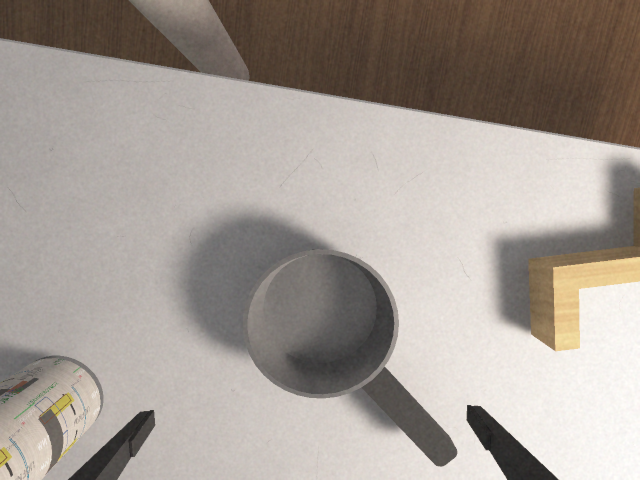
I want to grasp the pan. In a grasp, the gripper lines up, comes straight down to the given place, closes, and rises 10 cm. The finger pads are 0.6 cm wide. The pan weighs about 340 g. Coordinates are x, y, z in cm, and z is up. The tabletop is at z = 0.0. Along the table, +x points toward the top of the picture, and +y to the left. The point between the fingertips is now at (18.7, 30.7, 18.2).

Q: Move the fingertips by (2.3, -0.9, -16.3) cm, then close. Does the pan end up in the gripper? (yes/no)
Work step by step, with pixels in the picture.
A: Open fingertips: (253, 259) and (395, 257)
Their height above the table: 1.9 cm
Way in: clear.
The fingers overlap it by 2.2 cm from their tips.
They meet a corner or a slope.
That's too steep for friction to hold.
Answer: no

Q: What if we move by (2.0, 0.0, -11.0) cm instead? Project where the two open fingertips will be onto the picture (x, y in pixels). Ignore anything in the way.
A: (225, 280) and (398, 278)

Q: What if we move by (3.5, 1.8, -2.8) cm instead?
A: (135, 298) and (401, 294)
